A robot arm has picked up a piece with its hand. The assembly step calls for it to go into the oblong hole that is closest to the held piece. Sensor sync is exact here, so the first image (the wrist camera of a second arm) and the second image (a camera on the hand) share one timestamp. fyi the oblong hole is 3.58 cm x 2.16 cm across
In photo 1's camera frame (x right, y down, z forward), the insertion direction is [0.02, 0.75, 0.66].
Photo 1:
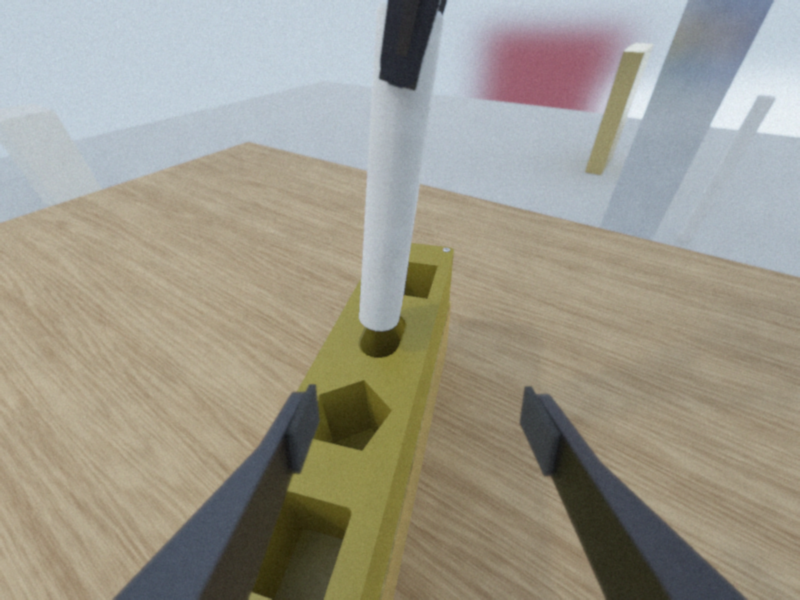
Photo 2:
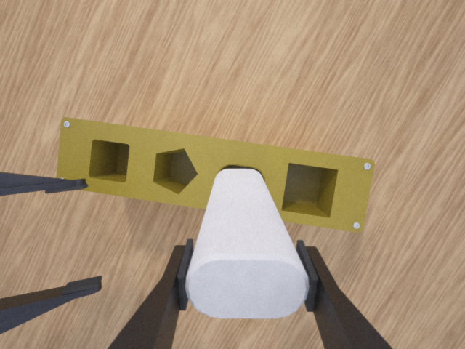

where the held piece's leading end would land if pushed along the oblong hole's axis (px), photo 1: (383, 332)
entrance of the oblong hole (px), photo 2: (240, 180)
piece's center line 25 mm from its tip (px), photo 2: (239, 192)
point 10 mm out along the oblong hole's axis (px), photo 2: (240, 181)
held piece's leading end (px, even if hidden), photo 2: (239, 182)
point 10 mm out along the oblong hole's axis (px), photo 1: (382, 319)
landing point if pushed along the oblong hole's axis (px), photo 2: (240, 180)
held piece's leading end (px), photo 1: (381, 310)
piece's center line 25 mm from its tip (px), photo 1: (385, 270)
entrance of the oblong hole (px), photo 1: (383, 332)
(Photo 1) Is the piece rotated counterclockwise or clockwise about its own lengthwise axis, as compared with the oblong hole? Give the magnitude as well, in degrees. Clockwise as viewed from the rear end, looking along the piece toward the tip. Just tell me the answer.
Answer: 7 degrees counterclockwise
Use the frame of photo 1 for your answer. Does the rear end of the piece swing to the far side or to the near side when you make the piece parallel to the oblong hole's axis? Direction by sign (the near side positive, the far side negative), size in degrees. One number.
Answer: 2
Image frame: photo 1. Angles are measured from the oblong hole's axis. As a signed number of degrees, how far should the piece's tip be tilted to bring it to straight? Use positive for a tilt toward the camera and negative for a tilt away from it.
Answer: -2°
